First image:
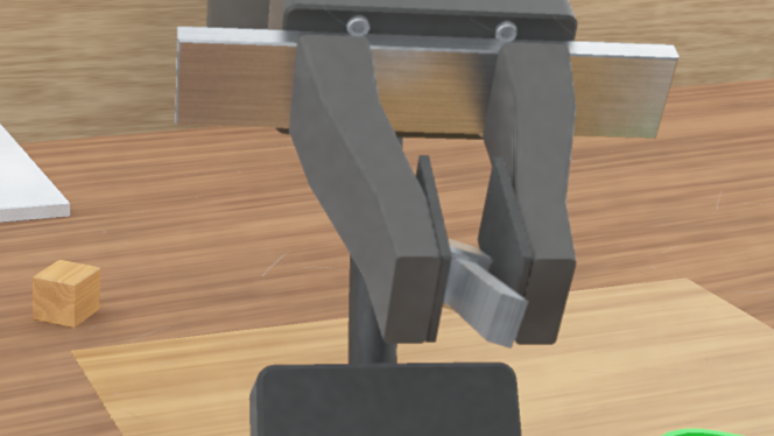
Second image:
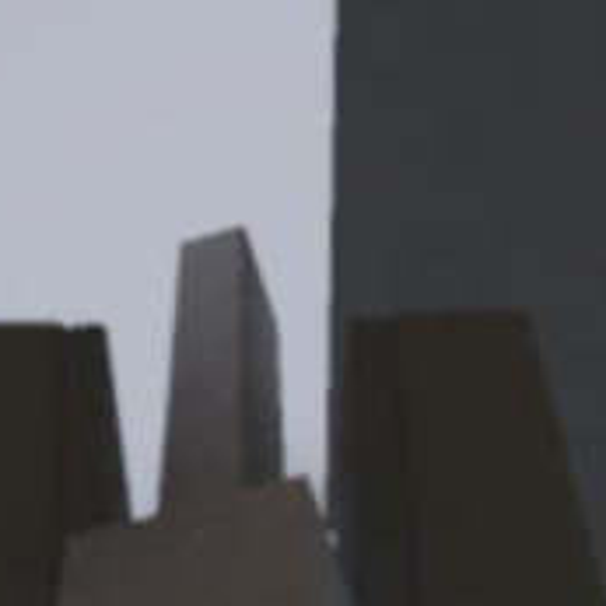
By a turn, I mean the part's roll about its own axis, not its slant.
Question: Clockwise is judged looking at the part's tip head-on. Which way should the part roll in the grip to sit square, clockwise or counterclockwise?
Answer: Counterclockwise
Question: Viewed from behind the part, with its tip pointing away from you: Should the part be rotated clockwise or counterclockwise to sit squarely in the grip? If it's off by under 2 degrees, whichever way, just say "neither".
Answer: Clockwise
